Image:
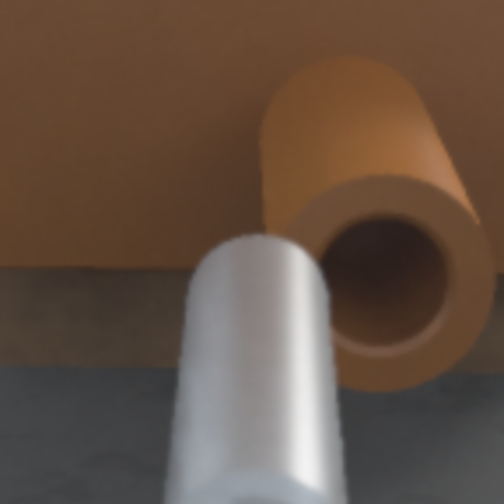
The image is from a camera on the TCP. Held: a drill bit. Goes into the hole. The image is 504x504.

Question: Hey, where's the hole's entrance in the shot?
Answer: (381, 285)

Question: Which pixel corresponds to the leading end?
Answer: (257, 298)

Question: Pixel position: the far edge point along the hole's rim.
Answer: (390, 348)

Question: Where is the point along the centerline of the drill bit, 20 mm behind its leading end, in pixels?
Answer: (256, 397)

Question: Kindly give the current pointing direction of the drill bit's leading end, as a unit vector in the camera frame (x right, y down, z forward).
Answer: [0.02, -0.43, 0.90]

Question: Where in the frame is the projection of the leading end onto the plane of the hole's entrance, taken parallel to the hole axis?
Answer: (255, 259)

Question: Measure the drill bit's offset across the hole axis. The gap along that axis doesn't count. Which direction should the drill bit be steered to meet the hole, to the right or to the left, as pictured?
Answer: It should be steered to the right.

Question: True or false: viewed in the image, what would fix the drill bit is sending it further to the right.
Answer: True

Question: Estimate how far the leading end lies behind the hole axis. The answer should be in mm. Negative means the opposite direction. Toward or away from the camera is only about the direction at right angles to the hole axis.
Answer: -4

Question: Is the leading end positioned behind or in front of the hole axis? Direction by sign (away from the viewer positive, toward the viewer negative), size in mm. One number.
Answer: -4

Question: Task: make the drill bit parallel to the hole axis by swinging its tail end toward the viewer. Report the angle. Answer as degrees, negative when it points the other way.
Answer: 1.3
